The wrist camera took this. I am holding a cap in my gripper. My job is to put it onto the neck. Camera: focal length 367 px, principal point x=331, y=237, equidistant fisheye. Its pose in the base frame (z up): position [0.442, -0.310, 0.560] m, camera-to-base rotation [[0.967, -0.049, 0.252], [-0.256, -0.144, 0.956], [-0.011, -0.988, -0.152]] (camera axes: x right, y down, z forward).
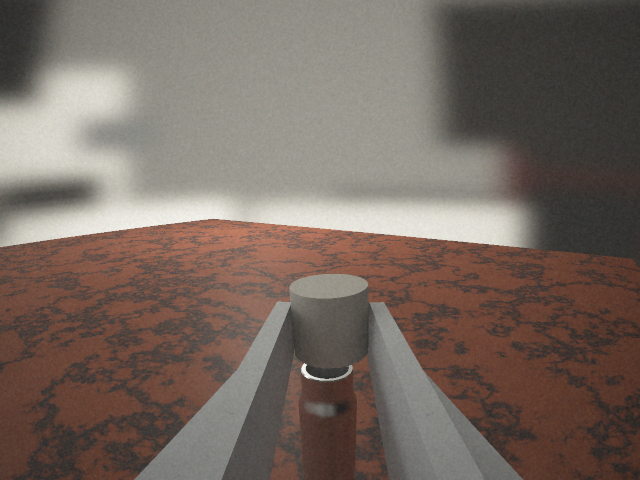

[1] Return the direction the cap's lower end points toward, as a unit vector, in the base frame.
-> [0.04, 0.02, -1.00]
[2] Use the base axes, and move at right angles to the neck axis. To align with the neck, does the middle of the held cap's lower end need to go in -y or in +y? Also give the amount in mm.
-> 6.6 mm +y
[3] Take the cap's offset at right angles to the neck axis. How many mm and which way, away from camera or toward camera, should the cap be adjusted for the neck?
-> 6.3 mm away from the camera.
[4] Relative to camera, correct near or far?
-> Far
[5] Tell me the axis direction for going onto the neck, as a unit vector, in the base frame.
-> [0.00, 0.00, -1.00]
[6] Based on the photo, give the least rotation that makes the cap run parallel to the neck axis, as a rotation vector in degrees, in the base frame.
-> [-1, 2, 0]
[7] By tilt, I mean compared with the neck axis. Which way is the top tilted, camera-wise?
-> Toward the camera.
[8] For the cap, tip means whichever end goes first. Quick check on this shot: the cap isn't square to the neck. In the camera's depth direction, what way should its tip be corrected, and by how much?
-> Toward the camera, 2°
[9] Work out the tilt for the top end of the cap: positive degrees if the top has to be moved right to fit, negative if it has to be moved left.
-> +2°
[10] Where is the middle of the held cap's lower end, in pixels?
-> x=331, y=350
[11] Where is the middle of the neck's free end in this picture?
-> x=327, y=367
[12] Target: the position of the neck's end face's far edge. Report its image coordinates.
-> x=327, y=356
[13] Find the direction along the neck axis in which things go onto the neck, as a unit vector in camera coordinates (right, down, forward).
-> [0.01, 0.99, 0.15]
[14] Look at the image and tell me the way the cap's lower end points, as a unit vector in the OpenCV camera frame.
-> [0.04, 0.98, 0.18]
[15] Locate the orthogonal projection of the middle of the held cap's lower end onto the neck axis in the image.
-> x=326, y=342
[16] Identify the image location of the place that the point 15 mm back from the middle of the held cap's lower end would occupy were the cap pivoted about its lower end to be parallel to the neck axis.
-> x=331, y=310
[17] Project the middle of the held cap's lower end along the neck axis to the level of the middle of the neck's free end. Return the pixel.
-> x=331, y=376
